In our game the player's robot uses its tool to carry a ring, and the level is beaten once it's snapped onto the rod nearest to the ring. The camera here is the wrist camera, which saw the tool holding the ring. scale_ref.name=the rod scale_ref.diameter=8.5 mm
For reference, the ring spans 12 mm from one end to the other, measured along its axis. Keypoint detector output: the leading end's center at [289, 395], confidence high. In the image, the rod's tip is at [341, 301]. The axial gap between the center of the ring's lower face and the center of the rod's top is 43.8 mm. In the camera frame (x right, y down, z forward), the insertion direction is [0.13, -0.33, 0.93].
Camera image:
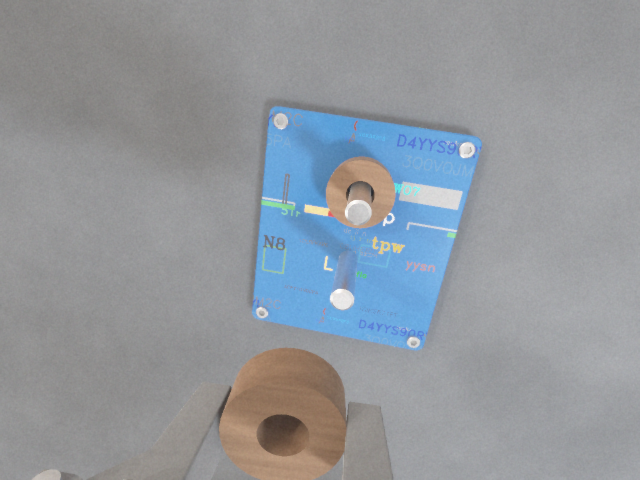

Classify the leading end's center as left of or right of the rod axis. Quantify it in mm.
9.1 mm left

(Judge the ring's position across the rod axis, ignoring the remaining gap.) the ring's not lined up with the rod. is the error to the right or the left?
to the left

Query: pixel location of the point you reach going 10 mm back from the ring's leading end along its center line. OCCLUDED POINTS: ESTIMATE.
[284, 427]

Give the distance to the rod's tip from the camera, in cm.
12.8 cm

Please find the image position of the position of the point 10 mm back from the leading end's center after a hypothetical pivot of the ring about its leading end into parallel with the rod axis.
[279, 429]

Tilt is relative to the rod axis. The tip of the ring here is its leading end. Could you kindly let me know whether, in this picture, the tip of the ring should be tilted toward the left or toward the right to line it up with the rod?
The tip should be tilted toward the right.

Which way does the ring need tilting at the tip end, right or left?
Right

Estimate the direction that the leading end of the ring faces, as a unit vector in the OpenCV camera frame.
[0.03, -0.30, 0.95]

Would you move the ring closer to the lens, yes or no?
Yes

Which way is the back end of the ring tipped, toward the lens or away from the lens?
Toward the lens

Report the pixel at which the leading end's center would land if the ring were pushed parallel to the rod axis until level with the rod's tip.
[314, 304]

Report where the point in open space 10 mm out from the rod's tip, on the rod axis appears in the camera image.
[339, 316]
